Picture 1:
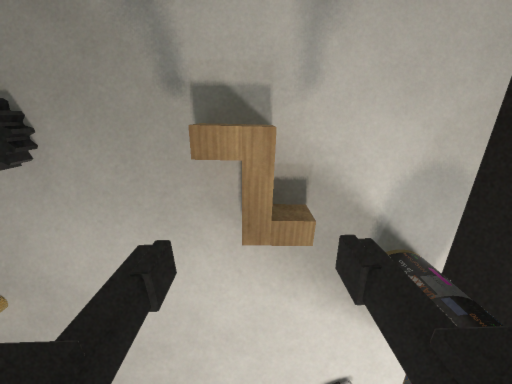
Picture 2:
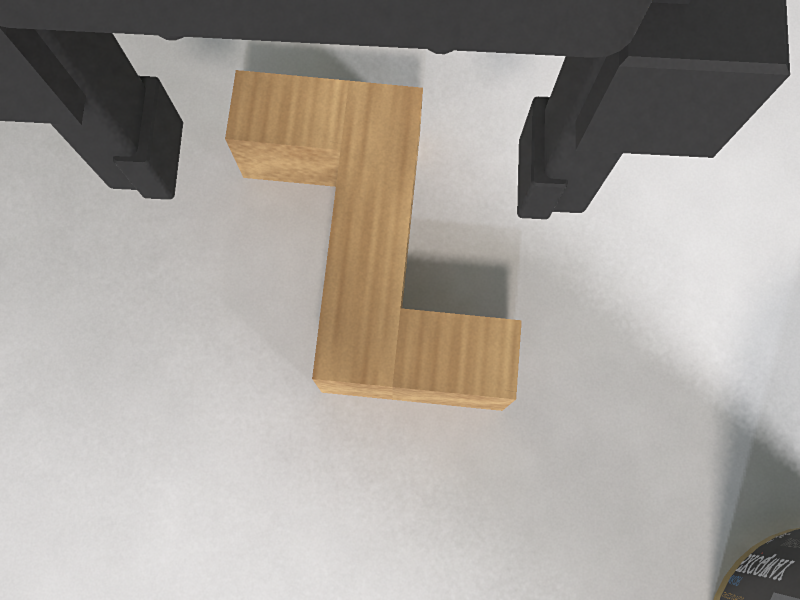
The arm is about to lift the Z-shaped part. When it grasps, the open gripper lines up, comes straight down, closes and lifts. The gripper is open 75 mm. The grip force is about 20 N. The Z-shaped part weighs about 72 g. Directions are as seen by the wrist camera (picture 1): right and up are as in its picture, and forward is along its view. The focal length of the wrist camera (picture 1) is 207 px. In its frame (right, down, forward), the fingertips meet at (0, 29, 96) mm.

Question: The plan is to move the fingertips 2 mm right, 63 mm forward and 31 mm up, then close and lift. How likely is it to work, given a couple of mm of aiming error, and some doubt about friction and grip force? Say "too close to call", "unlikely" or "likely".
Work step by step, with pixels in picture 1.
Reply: Open fingertips: (209, 191) and (307, 188)
Their height above the table: 26 mm
Way in: clear.
The fingers overlap it by 6 mm from their tips.
Width at the pads: 23 mm
Once gripped, the pads press on it head-on.
Weight: about 72 g
Center of mass: (257, 185), 0 mm horizontally from the middle of where it's gripped
The pads can hold that.
Answer: likely

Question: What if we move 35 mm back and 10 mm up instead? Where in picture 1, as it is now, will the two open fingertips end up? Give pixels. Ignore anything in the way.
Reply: (128, 260) and (382, 253)

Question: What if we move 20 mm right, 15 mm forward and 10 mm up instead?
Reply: (222, 229) and (362, 224)

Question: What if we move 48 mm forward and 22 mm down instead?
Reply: (201, 266) and (309, 263)

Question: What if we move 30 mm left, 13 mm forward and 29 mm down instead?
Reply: (127, 304) and (270, 300)

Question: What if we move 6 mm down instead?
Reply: (174, 269) and (336, 264)

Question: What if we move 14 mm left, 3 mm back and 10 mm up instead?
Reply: (139, 236) and (307, 231)

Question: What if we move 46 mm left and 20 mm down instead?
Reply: (74, 301) and (238, 296)

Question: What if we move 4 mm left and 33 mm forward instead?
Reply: (188, 240) and (309, 236)
